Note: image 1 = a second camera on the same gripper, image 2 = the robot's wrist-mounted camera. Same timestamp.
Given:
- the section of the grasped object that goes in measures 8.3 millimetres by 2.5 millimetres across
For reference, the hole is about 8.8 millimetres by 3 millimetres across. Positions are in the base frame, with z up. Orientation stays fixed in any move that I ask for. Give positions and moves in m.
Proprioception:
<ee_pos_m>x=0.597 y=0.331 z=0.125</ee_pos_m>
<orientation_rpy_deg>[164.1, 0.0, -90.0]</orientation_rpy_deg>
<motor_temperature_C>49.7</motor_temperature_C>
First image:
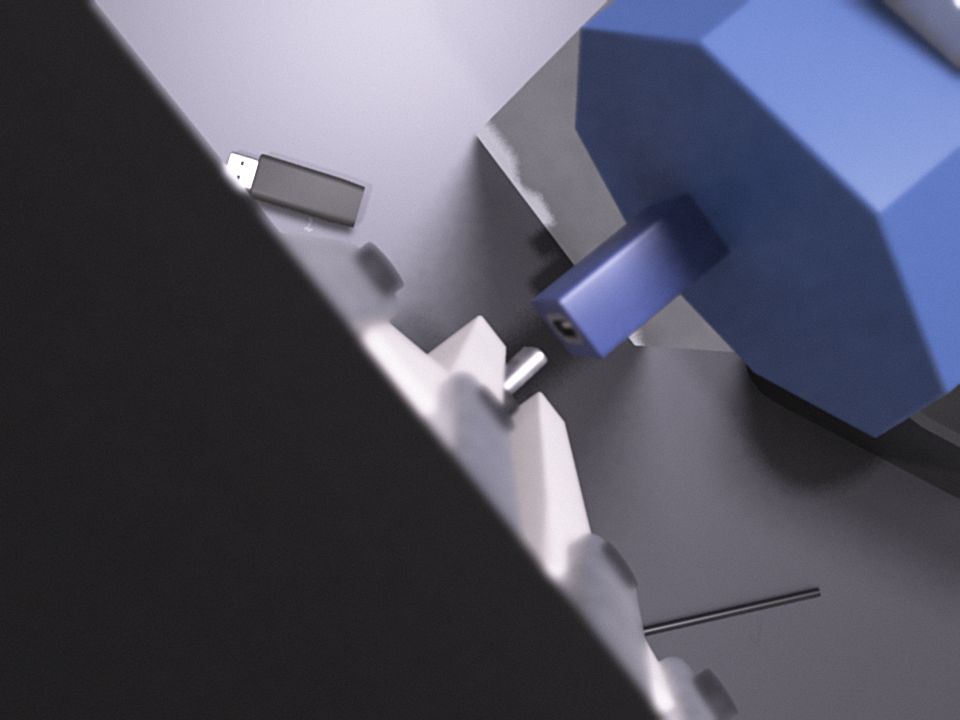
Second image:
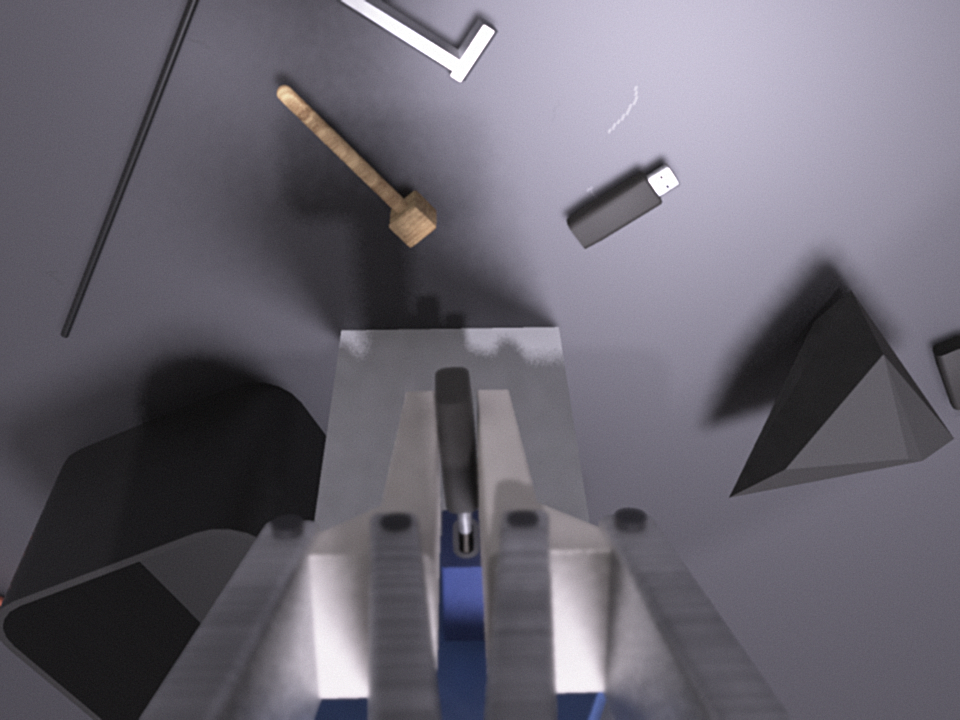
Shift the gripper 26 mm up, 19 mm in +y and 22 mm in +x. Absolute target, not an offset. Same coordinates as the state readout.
x=0.619 y=0.350 z=0.151
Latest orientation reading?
[164.1, 0.0, -90.0]
